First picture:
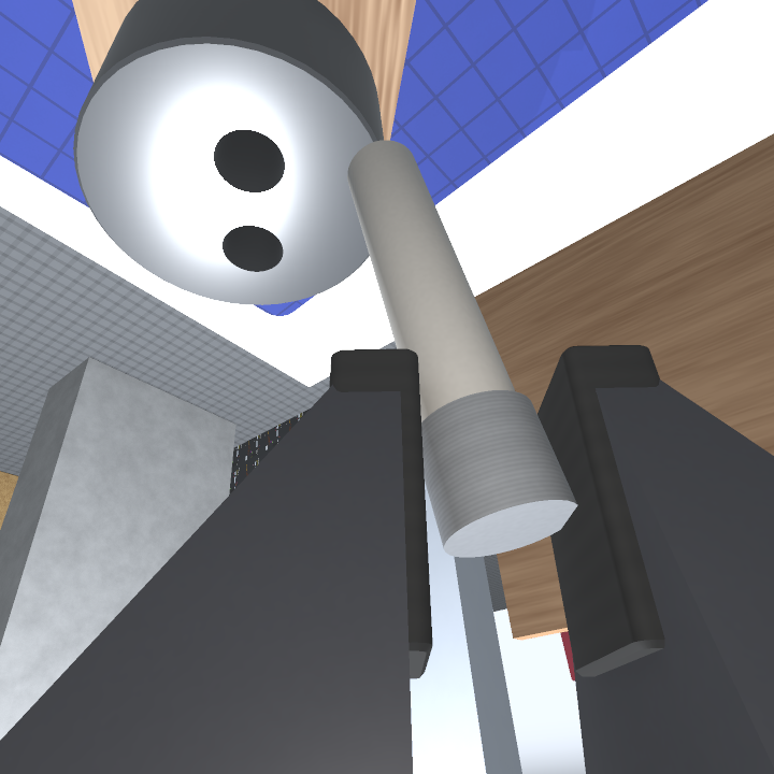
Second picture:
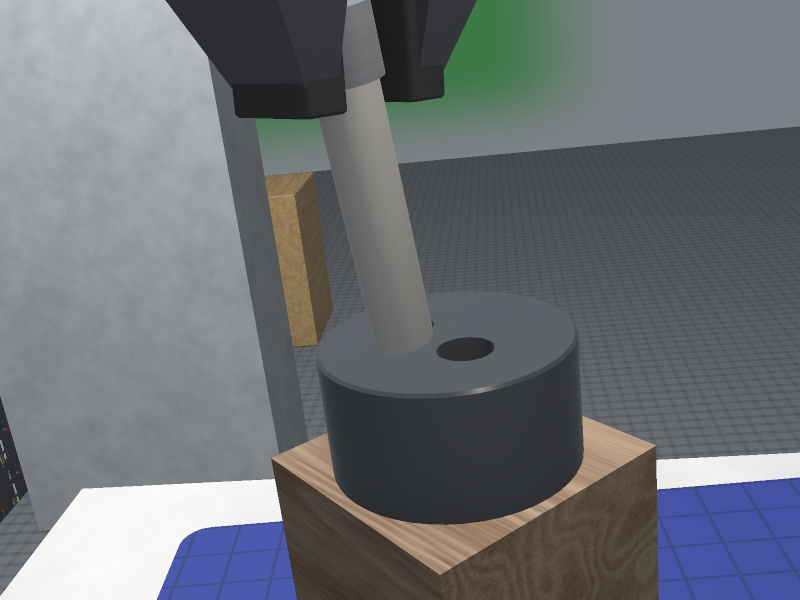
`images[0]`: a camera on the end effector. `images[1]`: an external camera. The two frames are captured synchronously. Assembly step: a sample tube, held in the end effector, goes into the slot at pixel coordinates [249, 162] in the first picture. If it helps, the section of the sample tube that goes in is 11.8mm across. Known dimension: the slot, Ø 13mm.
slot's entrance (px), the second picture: [465, 348]
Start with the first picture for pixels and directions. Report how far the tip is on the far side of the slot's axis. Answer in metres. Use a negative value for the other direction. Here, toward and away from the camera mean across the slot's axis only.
-0.008
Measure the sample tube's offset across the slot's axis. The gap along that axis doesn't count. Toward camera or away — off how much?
8 mm toward the camera.
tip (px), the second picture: [404, 340]
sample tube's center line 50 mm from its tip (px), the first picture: [469, 416]
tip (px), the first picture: [380, 170]
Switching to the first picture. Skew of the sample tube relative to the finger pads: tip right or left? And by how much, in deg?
left, 12°
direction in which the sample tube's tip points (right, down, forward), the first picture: [-0.21, -0.80, 0.56]
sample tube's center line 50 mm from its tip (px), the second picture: [346, 88]
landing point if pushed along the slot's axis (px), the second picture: [411, 397]
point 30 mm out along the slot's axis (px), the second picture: [453, 217]
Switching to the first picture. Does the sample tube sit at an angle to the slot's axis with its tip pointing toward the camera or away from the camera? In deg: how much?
away, 1°
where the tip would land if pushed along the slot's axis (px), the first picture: [376, 130]
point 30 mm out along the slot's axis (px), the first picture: [236, 274]
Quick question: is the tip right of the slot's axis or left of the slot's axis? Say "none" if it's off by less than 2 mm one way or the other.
right
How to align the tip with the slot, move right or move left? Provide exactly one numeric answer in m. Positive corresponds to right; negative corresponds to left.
-0.023
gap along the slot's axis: 0.012 m
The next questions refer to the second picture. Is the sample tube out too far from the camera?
No
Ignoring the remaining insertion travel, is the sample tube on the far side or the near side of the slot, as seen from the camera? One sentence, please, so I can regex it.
It is on the near side.
